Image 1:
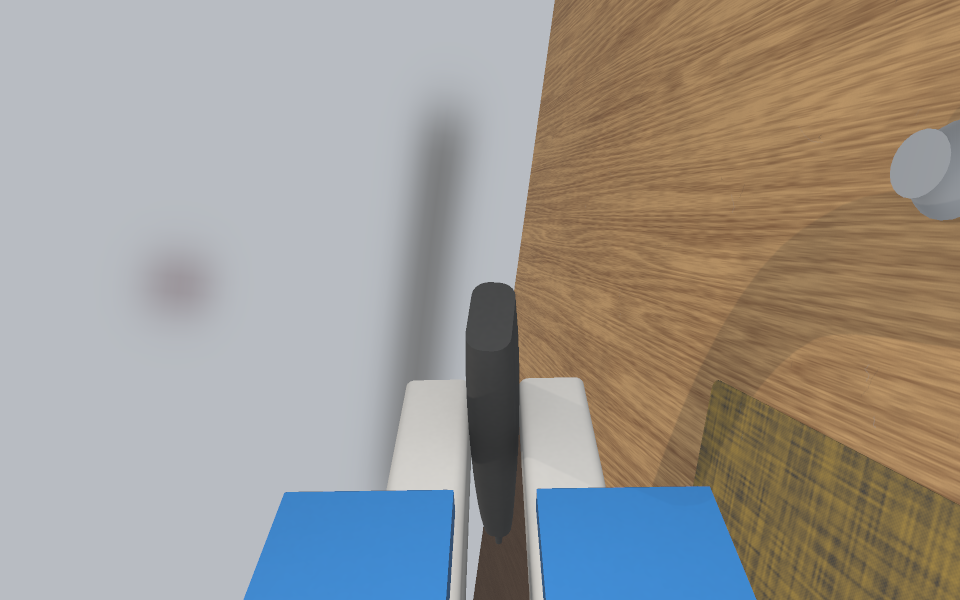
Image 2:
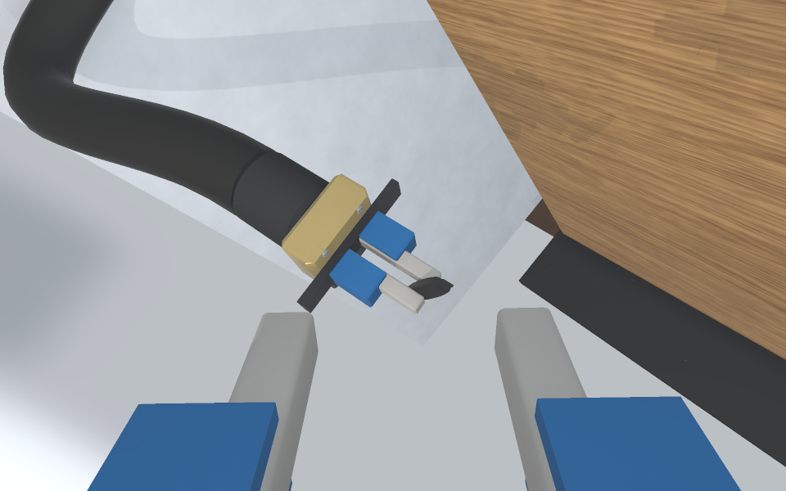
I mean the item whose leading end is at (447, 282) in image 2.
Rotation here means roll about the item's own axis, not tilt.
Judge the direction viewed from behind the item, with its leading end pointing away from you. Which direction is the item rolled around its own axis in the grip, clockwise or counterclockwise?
clockwise
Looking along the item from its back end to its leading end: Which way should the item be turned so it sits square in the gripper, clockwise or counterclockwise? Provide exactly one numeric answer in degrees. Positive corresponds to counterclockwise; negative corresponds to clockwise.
6
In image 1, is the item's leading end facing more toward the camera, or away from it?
away
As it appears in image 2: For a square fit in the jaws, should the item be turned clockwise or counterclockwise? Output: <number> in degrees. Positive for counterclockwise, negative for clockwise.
-6
